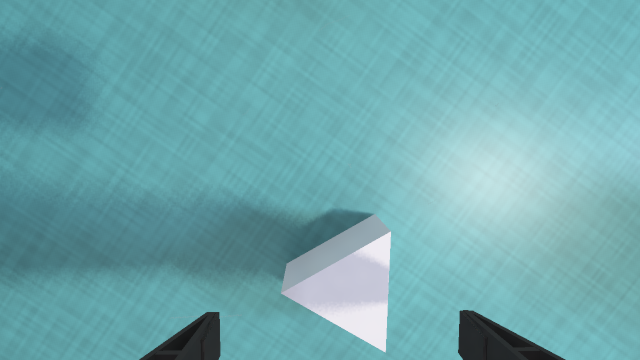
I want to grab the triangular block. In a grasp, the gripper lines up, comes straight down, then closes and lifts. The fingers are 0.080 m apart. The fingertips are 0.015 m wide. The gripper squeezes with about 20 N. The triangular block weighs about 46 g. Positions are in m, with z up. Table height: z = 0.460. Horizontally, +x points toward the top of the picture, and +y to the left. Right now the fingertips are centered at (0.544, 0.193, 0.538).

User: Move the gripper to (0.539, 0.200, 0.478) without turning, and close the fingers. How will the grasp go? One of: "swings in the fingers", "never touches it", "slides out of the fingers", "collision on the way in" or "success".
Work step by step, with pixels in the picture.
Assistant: Open fingertips: (233, 284) and (396, 283)
Their height above the table: 0.018 m
Way in: clear.
The fingers overlap it by 0.023 m from their tips.
Width at the pads: 0.046 m
Once gripped, the pads press on it head-on.
Weight: about 46 g
Center of mass: (348, 276), 0.009 m horizontally from the middle of where it's gripped
The pads can hold that.
Answer: success
